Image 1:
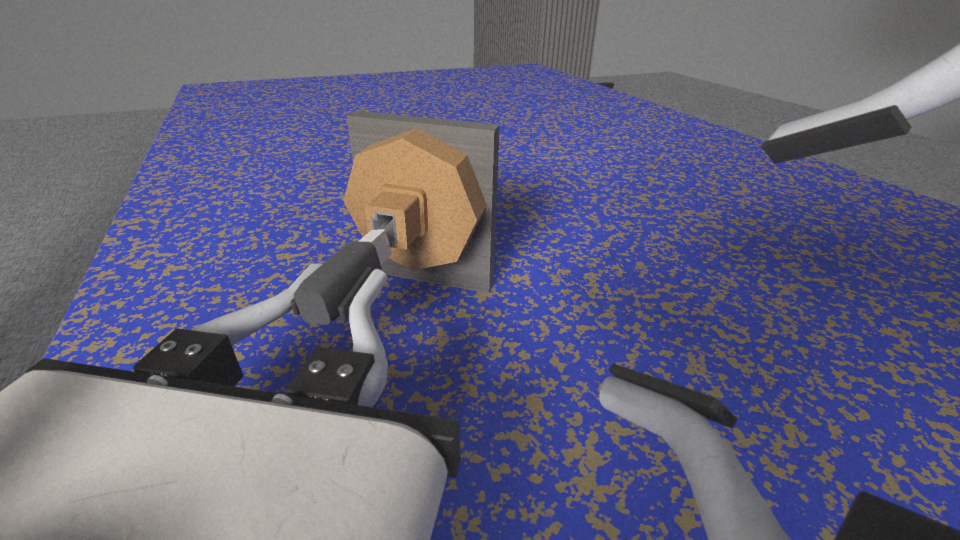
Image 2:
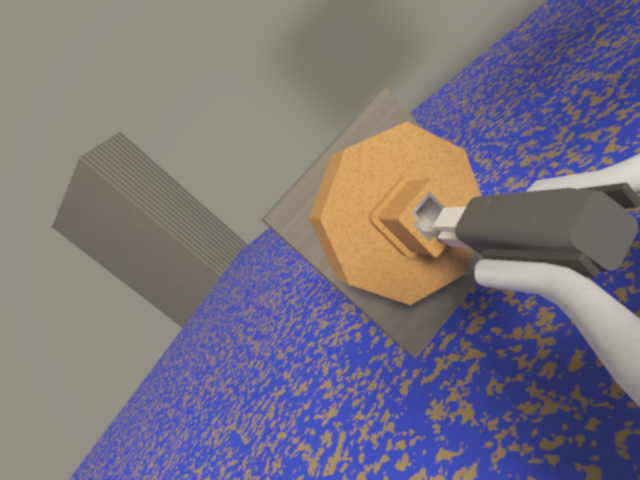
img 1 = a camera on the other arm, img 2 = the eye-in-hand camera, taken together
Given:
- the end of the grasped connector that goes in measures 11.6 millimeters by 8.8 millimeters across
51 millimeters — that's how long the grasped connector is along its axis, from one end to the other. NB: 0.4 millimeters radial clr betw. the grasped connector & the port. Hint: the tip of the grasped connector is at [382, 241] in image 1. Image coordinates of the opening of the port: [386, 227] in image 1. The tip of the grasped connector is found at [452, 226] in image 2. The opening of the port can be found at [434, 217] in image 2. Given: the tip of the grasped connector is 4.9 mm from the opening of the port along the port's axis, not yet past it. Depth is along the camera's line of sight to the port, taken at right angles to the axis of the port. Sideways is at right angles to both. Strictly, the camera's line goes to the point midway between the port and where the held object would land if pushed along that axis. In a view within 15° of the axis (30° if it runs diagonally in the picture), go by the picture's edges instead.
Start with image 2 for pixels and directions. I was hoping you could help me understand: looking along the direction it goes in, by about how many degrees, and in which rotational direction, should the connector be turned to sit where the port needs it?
11° clockwise
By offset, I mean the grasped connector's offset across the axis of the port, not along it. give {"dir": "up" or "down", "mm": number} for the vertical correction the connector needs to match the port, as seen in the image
{"dir": "up", "mm": 2.7}
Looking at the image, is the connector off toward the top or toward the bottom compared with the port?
It's off toward the bottom of the image.
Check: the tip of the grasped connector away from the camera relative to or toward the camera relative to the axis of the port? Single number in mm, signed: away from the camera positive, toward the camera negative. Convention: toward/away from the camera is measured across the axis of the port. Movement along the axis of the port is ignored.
3.3
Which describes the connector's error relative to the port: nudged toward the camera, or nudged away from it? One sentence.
It's nudged away from the camera.
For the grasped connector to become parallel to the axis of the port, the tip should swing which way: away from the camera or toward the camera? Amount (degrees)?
Toward, 2°
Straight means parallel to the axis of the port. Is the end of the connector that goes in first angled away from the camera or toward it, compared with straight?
away
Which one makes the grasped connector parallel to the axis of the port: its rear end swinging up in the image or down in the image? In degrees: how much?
Down, 1°
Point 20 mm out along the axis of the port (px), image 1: [364, 250]
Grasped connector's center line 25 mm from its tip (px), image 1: [352, 270]
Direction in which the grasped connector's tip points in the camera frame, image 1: [0.28, -0.48, 0.83]
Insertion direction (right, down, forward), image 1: [0.28, -0.52, 0.81]
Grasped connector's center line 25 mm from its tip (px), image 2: [507, 228]
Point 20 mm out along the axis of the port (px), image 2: [474, 218]
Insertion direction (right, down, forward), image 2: [-0.26, -0.07, 0.96]
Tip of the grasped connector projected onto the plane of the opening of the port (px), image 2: [443, 226]
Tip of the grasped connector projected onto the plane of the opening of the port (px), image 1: [387, 236]
